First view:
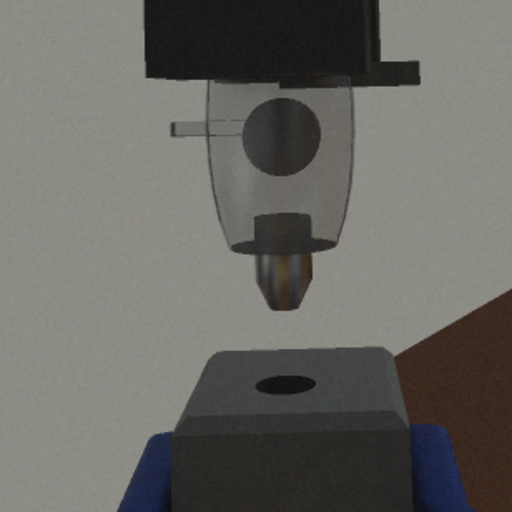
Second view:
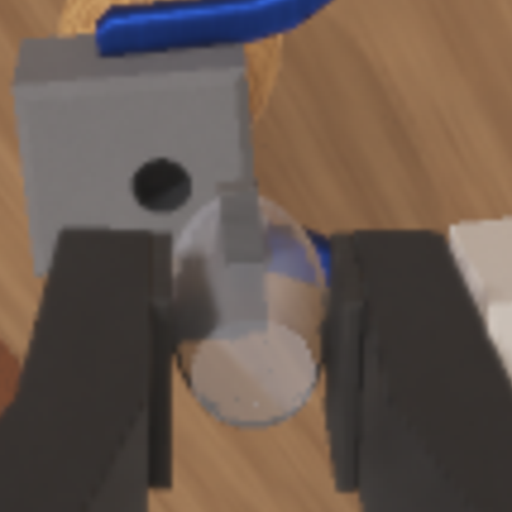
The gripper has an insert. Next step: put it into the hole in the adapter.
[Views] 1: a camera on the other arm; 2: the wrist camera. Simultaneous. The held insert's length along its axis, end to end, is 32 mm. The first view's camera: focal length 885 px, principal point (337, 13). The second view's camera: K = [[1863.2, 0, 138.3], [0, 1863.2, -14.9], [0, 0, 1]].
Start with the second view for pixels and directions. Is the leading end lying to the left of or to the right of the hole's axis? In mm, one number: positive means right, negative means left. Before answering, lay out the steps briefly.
Leading end at (239, 216), hole at (161, 186)
Gap along the axis ≈ 10.3 mm
Pushed straight in, it lands at (235, 175)
Its miss has a component of 74.6 px right
Scale that way ≈ 8.92 px/mm
Offset = 74.6 / 8.92 = 8.4 mm
Answer: +8.4
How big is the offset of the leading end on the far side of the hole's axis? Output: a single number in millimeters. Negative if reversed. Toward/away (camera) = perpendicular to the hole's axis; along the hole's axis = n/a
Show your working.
The second view: leading end at (239, 216), hole at (161, 186)
The first view: leading end at (284, 307), hole at (285, 384)
Let g be the gap along the axis, d the offset away from the second view's camera, and s the offset to the right in the second view
s ≈ 8.4 mm
In the second view it looks 3.2 mm out along the axis: 0.42 g + 0.91 d - 0.04 s = 3.2
In the first view it looks 7.4 mm out along the axis: 0.96 g + 0.03 d - 0.29 s = 7.4
Solving: g = 10.3 mm, d = -0.9 mm
Answer: -0.9
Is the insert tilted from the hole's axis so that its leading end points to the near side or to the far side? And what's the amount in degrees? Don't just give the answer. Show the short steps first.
Leading end at (239, 216)
30 mm back along its center line: (252, 360)
If it were straight, that would be at (251, 360)
The difference has a component of 0.2 px to the near side
At about 9.62 px/mm, that's 0.2 / 9.62 = 0.0 mm
Its tail end leans asin(0.0 / 30) = 0° that way
Answer: 0 degrees
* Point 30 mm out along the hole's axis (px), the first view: (279, 114)
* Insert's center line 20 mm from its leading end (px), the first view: (280, 113)
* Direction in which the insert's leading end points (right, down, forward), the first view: [0.03, 0.99, -0.10]
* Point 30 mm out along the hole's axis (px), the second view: (161, 317)
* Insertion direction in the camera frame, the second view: [0.01, -0.32, 0.95]
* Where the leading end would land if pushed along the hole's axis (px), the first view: (286, 410)
